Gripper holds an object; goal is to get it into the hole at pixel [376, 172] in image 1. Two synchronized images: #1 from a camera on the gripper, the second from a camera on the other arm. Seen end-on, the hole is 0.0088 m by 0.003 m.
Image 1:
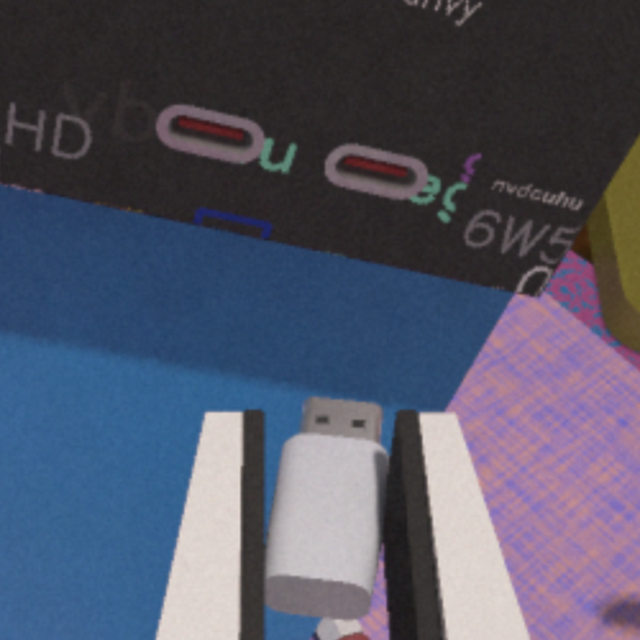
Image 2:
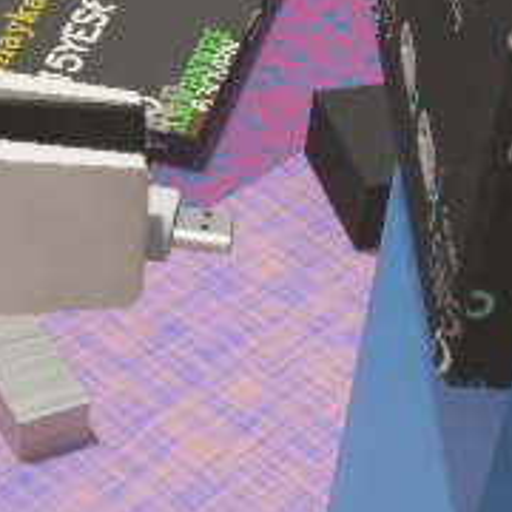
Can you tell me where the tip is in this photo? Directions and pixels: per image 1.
x=343, y=406
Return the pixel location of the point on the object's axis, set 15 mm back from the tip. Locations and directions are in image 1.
x=327, y=519
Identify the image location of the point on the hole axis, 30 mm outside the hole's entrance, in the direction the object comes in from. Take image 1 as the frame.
x=396, y=383
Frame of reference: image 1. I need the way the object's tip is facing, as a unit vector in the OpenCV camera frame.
[0.15, -0.78, 0.61]
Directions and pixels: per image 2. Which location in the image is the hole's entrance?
x=426, y=148
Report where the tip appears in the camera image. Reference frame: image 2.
x=232, y=234
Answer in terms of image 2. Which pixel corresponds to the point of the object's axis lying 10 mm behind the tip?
x=148, y=222
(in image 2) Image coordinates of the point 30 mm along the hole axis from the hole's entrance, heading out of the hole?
x=161, y=135
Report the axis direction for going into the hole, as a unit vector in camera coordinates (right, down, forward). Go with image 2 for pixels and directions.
[1.00, 0.04, 0.07]
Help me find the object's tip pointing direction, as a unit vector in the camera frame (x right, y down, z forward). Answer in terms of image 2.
[0.99, 0.14, -0.04]
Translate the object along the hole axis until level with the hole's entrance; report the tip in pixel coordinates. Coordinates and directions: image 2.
x=406, y=242
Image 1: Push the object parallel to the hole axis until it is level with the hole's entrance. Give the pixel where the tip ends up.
x=335, y=272
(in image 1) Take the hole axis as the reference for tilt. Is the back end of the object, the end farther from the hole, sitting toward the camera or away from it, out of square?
Toward the camera
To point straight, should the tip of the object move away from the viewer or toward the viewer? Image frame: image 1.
toward
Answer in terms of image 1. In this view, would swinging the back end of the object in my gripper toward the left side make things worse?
Yes
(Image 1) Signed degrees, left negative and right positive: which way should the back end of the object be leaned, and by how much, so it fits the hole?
+8°
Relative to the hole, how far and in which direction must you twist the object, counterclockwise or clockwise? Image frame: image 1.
Twist it 15° clockwise.
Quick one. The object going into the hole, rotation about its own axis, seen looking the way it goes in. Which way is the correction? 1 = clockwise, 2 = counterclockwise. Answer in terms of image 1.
1
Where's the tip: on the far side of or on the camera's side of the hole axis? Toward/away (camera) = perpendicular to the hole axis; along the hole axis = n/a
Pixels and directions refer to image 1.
Far side
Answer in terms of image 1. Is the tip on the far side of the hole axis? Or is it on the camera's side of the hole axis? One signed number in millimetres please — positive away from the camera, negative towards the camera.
13.0
